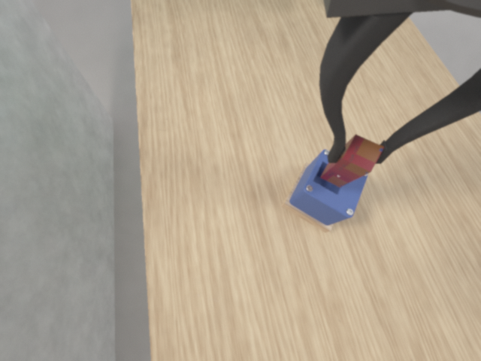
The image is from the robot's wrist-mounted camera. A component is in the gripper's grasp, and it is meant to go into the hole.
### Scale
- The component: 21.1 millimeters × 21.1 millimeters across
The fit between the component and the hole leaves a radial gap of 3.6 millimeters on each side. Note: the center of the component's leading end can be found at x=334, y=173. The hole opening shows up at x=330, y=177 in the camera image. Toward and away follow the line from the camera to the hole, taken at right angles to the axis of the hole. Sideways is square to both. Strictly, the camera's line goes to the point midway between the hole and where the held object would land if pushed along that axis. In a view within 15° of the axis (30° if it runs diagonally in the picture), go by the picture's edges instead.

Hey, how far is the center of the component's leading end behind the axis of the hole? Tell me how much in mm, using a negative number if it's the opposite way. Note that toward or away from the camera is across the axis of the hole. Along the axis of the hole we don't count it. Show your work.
Tip at x=334, y=173, hole at x=330, y=177
Gap along the axis ≈ 13.5 mm
Pushed straight in, it lands at x=328, y=178
Its miss has a component of 2.5 px toward the viewer
Scale that way ≈ 0.78 px/mm
Offset = 2.5 / 0.78 = 3.2 mm
=> -3.2
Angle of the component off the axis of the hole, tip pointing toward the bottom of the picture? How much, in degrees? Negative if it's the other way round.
0
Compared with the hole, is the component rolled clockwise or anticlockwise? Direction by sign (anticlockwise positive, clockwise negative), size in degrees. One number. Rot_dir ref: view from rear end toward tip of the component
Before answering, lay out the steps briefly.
Across its tip, its midline runs from x=325, y=168 to x=344, y=178
Matched to the hole, that would run from x=325, y=168 to x=344, y=178
So it's rolled about 0°
=> 0
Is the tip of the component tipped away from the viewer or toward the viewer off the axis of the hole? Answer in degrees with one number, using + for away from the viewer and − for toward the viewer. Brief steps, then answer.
Tip at x=334, y=173
50 mm back along its center line: x=353, y=159
If it were straight, that would be at x=367, y=148
The difference has a component of 15.2 px toward the viewer
At about 0.98 px/mm, that's 15.2 / 0.98 = 15.5 mm
Its rear end leans asin(15.5 / 50) = 18° that way, so its tip points away from the viewer
=> 18
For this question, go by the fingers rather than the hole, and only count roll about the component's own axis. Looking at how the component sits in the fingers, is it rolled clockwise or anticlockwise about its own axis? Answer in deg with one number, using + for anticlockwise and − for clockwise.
-28
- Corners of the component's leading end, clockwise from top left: x=329, y=160, x=349, y=169, x=339, y=187, x=320, y=177
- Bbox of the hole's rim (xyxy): [313, 161, 346, 194]
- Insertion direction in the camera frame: [-0.12, 0.37, 0.92]
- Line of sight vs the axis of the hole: 37°
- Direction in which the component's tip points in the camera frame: [0.13, 0.19, 0.97]
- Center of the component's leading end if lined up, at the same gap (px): x=337, y=172
